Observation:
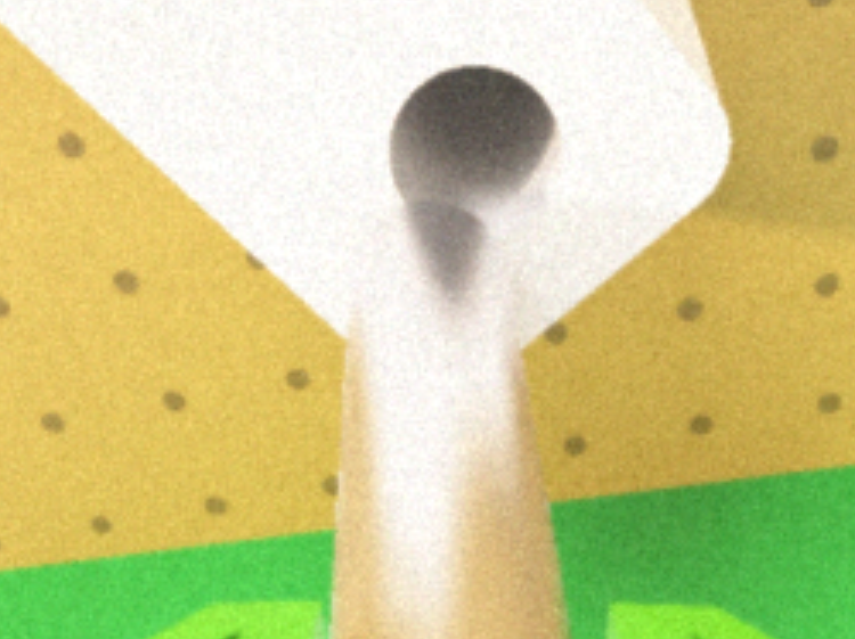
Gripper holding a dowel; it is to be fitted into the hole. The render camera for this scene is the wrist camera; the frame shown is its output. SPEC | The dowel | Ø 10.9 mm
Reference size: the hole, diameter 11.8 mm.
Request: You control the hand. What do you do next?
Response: Swing the dowel's back end 2 degrees left and 6 degrees away from the camera, pivoting on its tip. Shift the dowel 0.30 cm right and 0.78 cm toward the camera. Then slide it straight in.
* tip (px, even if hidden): (428, 274)
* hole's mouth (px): (475, 156)
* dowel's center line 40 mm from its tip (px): (447, 580)
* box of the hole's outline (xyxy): [388, 64, 562, 239]
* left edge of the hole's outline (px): (388, 152)
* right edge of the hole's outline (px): (562, 159)
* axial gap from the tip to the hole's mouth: 0.16 cm
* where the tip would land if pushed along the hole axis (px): (429, 264)
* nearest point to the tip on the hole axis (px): (475, 165)
